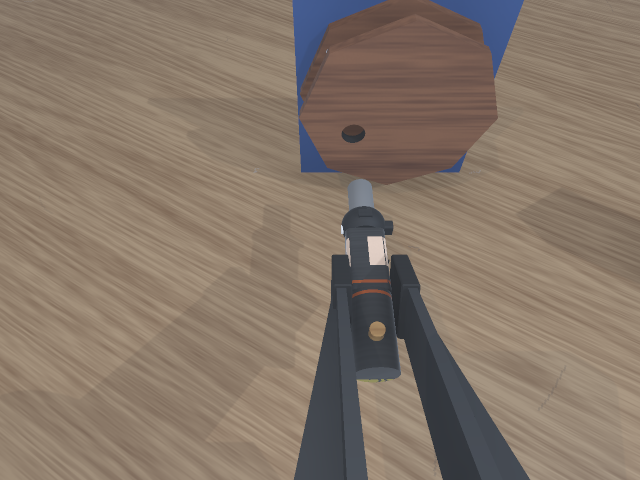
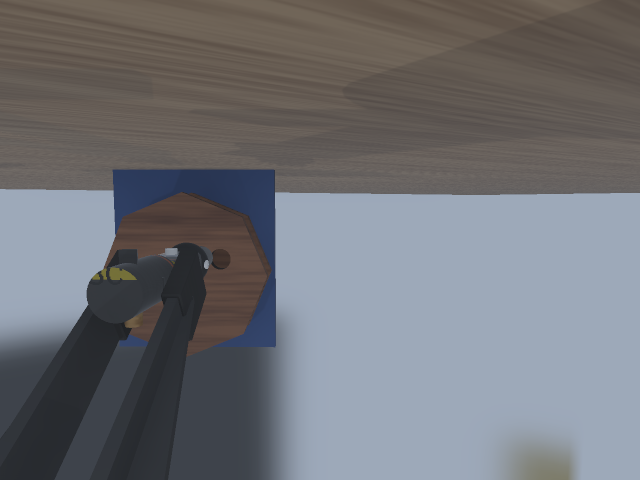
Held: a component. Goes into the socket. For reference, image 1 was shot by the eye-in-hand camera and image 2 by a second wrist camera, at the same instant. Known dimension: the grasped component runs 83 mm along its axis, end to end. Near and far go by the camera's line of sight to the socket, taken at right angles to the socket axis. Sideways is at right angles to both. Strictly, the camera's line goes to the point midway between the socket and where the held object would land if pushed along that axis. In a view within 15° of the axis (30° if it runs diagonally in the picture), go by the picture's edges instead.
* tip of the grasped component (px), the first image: (359, 186)
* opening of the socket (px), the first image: (353, 134)
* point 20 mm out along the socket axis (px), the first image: (355, 165)
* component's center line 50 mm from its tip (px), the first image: (368, 287)
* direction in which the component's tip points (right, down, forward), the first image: [-0.02, -0.82, 0.57]
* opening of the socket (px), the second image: (220, 259)
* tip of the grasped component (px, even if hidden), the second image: (201, 257)
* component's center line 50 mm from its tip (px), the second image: (160, 275)
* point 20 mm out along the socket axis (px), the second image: (210, 264)
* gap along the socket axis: 29 mm
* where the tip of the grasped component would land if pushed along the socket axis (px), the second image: (216, 250)
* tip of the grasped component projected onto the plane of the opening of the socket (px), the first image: (356, 141)

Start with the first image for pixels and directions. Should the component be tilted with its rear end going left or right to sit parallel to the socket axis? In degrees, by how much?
left, 1 degree

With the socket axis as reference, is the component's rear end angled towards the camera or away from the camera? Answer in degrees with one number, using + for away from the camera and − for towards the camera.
0

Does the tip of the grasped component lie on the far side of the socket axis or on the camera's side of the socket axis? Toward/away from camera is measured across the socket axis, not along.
far side

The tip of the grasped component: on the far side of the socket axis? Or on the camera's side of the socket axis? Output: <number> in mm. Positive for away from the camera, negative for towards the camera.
+5
